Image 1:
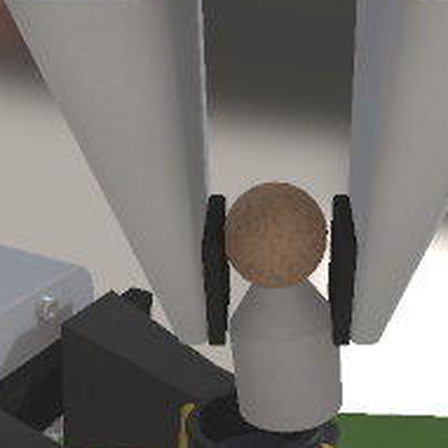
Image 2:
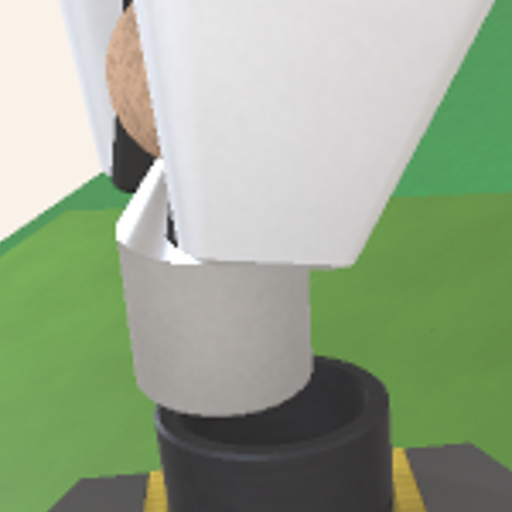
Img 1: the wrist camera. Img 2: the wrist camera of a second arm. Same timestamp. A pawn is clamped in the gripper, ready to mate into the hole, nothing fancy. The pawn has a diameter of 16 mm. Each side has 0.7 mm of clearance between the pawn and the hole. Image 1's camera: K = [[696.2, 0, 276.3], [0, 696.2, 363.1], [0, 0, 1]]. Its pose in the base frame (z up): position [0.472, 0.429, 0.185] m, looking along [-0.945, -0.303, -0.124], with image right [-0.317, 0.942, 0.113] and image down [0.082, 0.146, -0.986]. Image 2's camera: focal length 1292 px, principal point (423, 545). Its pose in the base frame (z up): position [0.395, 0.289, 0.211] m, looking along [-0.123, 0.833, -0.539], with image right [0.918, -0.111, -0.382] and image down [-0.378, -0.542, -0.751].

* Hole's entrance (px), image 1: (254, 418)
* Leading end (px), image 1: (291, 405)
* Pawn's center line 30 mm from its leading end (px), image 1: (273, 215)
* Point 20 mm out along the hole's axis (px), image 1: (252, 295)
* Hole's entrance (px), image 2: (272, 400)
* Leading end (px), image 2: (225, 374)
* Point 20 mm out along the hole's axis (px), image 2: (249, 179)
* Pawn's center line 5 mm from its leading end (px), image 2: (220, 325)
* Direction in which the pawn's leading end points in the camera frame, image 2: [-0.02, 0.80, 0.60]
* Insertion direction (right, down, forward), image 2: [0.03, 0.84, 0.54]
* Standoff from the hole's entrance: 1 mm
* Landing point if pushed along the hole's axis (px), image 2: (226, 382)
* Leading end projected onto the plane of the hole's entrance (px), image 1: (291, 410)
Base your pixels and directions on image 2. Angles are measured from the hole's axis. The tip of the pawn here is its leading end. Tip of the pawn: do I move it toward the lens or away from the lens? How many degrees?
Toward the lens, 5°
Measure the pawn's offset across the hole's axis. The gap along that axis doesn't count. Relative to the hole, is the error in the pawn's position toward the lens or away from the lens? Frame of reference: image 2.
Away from the lens
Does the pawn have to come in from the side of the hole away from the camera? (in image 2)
Yes
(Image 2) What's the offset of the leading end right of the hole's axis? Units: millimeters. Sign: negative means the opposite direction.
-4
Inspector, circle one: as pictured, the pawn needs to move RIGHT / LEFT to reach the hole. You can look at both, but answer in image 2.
Right
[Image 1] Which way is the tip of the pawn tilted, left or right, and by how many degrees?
Right, 5 degrees
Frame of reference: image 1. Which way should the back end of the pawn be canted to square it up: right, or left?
It should be canted right.
